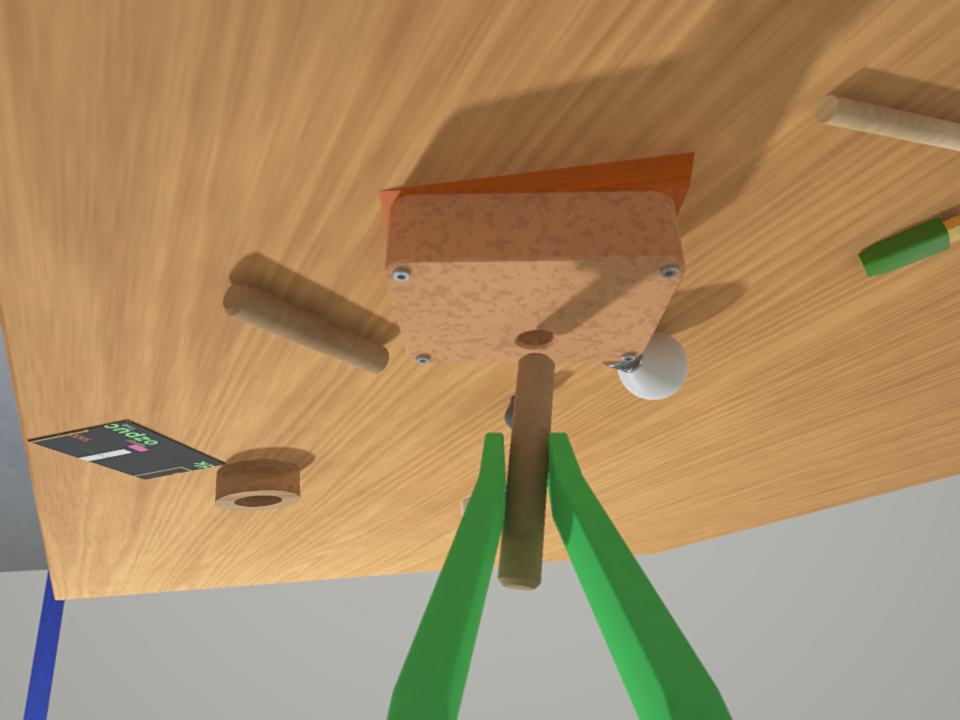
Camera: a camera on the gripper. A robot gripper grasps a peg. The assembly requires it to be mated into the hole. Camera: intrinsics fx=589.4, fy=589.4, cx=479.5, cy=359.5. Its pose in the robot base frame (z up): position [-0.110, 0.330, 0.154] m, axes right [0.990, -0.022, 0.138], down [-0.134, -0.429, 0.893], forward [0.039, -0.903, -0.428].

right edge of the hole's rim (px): (554, 339)
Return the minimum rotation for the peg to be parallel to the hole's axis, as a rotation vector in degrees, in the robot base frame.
[2, 7, 0]
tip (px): (536, 359)
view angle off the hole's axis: 63 degrees
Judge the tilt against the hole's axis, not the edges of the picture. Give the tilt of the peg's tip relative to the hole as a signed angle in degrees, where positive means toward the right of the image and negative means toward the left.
+6°
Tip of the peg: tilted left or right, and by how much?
Right by 6°
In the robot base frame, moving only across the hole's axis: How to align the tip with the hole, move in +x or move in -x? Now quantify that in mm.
+x, 0.1 mm
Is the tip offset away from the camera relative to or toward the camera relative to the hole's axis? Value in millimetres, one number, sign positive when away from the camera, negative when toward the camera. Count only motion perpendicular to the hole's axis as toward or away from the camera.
0.1
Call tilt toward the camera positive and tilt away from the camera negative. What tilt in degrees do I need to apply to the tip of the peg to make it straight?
+3°
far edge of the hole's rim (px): (536, 348)
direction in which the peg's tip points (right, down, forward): [0.11, -0.88, 0.46]
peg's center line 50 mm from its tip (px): (525, 504)
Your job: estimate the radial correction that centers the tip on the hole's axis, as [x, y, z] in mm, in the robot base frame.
[0.1, 0.1, 0.0]
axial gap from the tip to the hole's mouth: 7.2 mm
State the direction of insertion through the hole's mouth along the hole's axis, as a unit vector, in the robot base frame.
[0.14, 0.00, -0.99]
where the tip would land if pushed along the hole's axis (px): (536, 340)
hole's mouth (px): (536, 340)
